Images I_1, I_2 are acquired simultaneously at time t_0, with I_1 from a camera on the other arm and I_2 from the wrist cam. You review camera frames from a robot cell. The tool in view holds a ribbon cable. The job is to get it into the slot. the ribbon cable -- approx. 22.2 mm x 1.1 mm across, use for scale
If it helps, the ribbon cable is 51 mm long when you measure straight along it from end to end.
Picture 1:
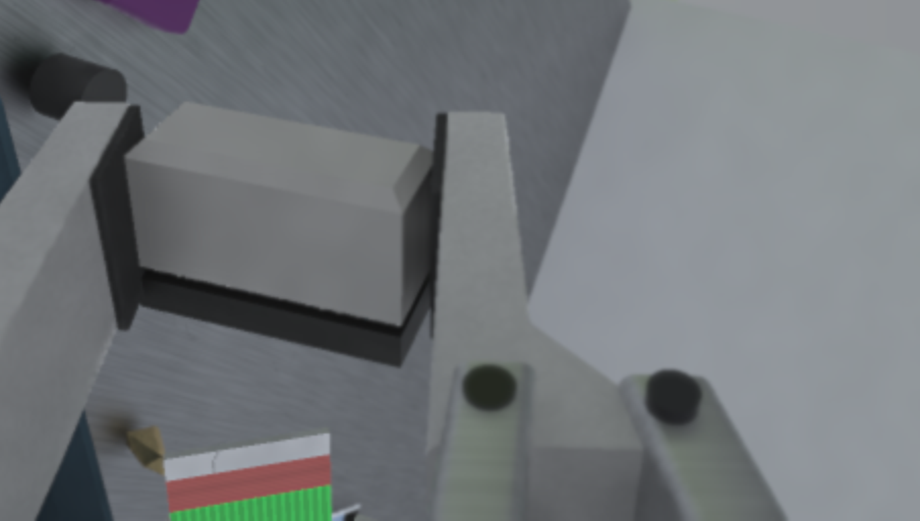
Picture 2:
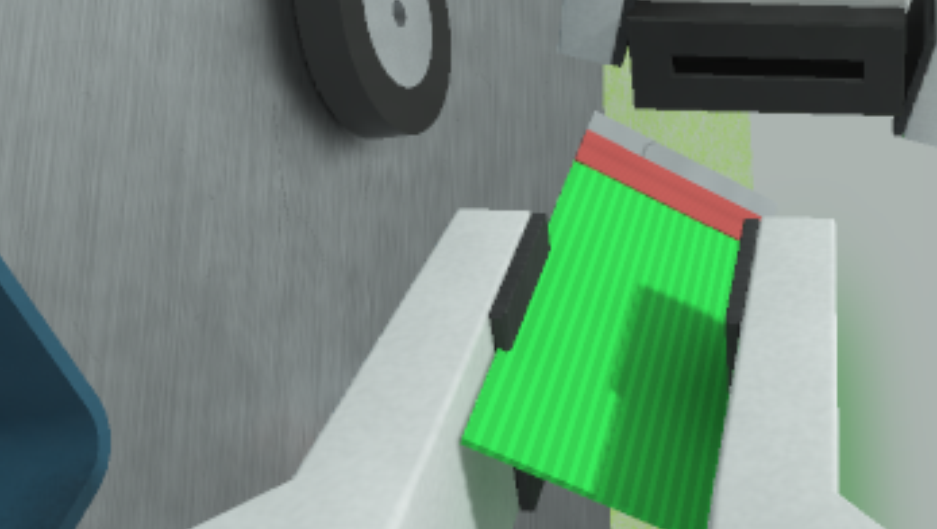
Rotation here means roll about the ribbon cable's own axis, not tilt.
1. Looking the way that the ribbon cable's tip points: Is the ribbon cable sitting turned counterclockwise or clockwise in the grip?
Clockwise

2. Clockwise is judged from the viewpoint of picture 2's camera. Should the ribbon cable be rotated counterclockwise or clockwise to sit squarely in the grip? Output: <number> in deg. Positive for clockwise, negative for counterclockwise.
-30.2
